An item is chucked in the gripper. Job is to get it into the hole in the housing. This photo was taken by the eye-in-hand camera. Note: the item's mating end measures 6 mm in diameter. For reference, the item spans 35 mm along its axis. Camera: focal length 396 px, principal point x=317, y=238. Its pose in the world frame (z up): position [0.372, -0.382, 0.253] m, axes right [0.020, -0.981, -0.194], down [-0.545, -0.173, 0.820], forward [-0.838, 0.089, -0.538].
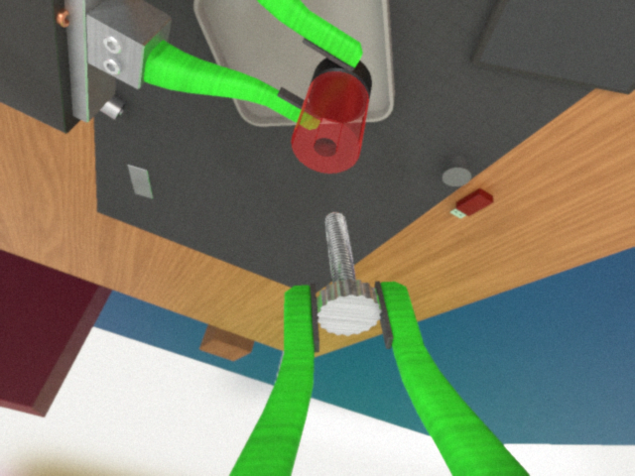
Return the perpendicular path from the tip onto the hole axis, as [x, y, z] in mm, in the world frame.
[15.8, 5.6, -0.9]
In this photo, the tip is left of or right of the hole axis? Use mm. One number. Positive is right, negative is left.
7
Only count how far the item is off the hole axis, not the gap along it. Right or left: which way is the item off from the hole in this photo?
It's off to the right.
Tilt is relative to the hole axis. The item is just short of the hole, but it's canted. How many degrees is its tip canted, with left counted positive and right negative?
+12°
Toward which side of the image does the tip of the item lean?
Left
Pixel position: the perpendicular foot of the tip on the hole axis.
x=317, y=177
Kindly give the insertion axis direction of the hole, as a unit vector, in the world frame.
[-0.06, 0.01, -1.00]
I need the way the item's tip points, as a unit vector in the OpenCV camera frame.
[-0.06, -0.65, 0.75]
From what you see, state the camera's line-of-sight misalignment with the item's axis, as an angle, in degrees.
39
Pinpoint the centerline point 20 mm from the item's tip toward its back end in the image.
x=342, y=269
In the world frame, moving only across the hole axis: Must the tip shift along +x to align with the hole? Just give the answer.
Yes
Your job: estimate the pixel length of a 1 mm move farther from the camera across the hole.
2.8
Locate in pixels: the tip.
x=335, y=219
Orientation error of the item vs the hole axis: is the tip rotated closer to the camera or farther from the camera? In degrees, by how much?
14° farther
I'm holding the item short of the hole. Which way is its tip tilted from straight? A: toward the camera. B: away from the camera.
B
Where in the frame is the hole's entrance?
x=325, y=147
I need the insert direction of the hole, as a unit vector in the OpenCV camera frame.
[0.18, -0.79, 0.59]
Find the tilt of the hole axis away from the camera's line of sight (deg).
41
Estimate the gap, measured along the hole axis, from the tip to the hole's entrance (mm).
12
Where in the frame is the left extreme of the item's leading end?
x=325, y=218
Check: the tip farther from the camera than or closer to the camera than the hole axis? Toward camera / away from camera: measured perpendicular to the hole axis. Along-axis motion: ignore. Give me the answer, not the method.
Farther
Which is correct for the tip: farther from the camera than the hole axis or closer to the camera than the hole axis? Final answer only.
Farther
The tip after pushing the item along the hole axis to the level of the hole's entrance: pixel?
x=341, y=190
